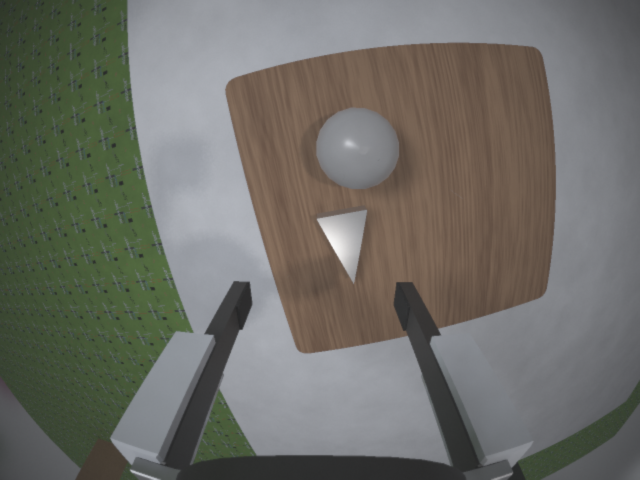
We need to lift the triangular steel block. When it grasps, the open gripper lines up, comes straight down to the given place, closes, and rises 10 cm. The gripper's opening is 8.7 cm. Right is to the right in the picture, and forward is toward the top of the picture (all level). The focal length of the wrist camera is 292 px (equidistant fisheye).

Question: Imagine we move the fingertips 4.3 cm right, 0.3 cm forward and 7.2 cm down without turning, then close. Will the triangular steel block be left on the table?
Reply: No

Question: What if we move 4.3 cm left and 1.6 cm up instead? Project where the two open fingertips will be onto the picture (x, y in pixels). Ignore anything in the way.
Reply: (177, 302) and (323, 309)

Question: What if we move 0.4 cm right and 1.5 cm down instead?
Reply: (263, 281) and (396, 281)
